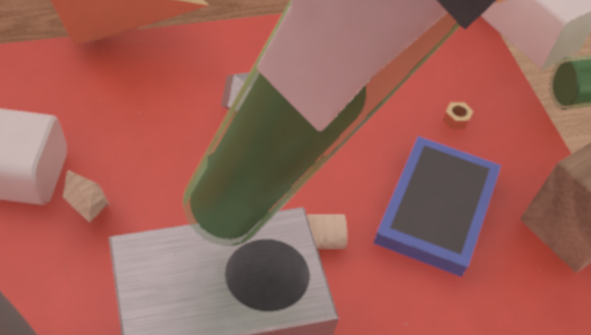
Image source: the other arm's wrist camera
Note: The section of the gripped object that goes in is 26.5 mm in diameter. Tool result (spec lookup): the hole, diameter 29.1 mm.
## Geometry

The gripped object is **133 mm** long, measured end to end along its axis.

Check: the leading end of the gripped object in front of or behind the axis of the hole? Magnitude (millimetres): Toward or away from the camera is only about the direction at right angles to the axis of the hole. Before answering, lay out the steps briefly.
Lower end at (223, 207), hole at (267, 274)
Gap along the axis ≈ 22.3 mm
Pushed straight in, it lands at (224, 246)
Its miss has a component of 26.0 px away from the viewer
Scale that way ≈ 2.45 px/mm
Offset = 26.0 / 2.45 = 10.6 mm
Final answer: 10.6 mm behind

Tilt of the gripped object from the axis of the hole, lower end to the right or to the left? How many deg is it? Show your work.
Lower end at (223, 207)
50 mm back along its center line: (279, 132)
If it were straight, that would be at (220, 83)
The difference has a component of 60.2 px to the right
At about 4.07 px/mm, that's 60.2 / 4.07 = 14.8 mm
Its rear end leans asin(14.8 / 50) = 17° that way, so its lower end points to the left
Final answer: 17° left

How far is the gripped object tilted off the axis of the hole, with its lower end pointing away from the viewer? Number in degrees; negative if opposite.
+14

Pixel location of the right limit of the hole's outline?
(309, 275)

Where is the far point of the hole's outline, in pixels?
(267, 239)

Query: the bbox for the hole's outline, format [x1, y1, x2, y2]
[225, 239, 309, 311]

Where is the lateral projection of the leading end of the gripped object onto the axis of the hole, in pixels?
(271, 236)
